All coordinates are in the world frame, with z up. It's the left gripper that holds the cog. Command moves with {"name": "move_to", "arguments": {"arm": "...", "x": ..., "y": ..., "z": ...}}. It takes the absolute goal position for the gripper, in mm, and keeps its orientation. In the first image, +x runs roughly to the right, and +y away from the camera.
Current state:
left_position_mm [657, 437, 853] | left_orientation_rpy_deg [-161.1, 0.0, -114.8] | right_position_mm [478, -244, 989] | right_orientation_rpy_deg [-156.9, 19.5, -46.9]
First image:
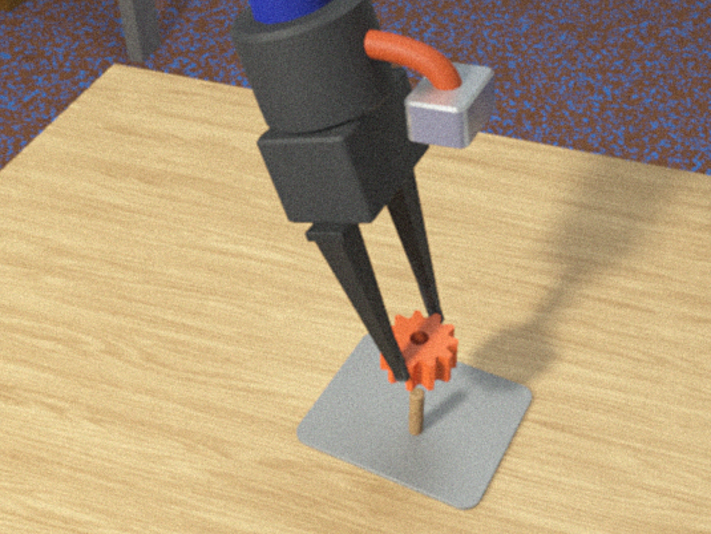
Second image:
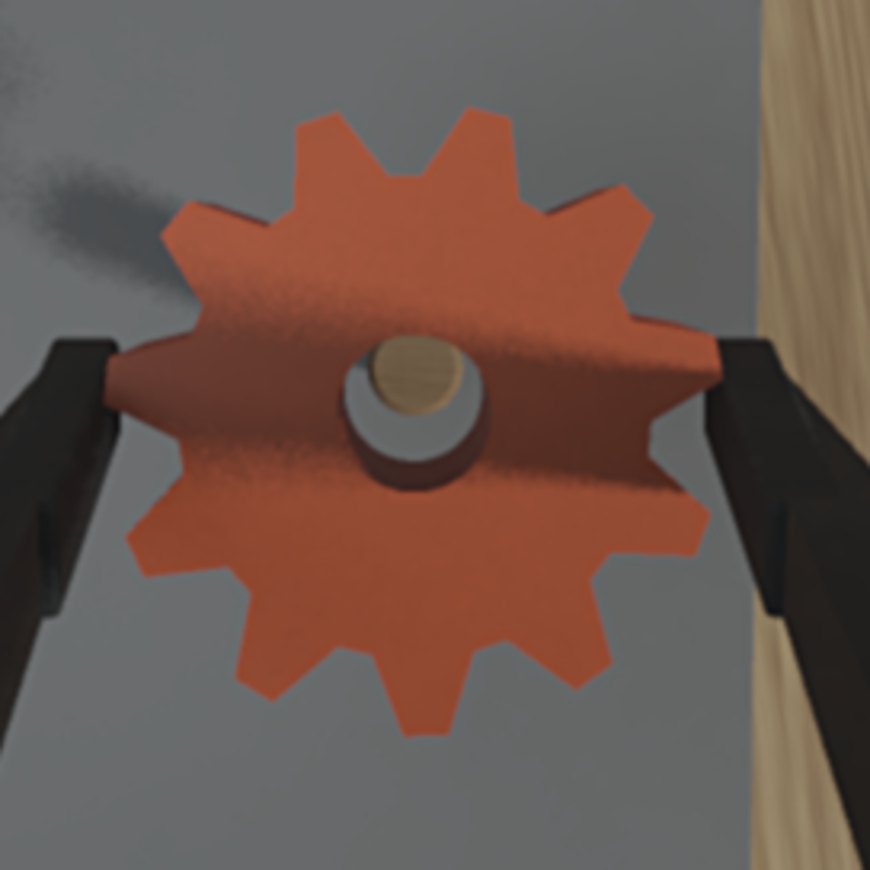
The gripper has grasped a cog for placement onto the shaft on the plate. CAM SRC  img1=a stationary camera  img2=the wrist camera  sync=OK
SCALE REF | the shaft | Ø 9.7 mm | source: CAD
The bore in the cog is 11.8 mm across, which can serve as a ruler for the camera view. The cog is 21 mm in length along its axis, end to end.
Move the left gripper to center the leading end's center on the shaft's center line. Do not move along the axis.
{"name": "move_to", "arguments": {"arm": "left", "x": 657, "y": 437, "z": 853}}
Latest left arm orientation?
[-161.1, 0.0, -114.8]
